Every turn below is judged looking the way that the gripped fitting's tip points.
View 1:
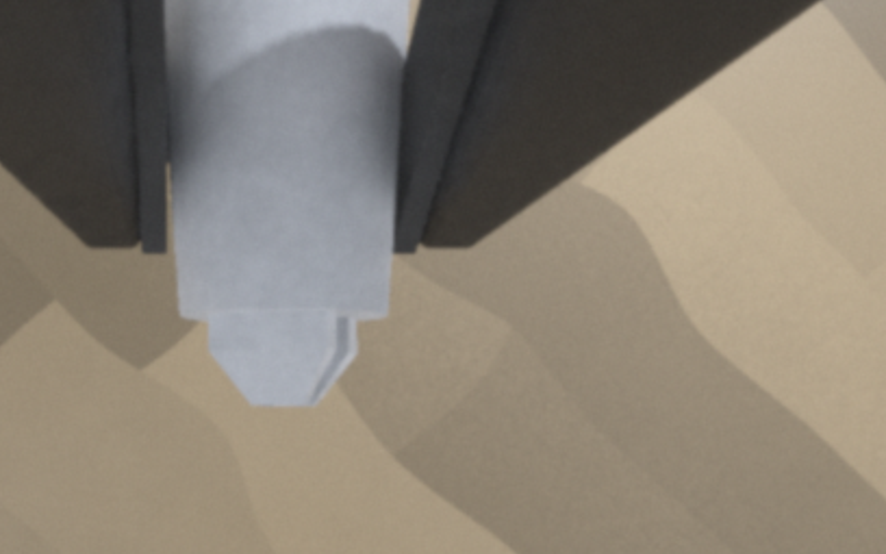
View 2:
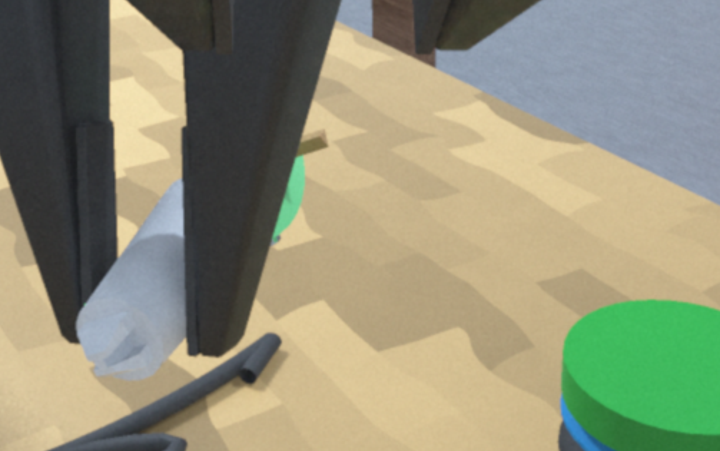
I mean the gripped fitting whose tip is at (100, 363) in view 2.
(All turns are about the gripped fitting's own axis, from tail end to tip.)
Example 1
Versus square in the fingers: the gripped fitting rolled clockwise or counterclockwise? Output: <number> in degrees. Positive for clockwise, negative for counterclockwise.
19
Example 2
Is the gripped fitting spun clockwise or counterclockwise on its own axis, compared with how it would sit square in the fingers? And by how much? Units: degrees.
clockwise, 19°
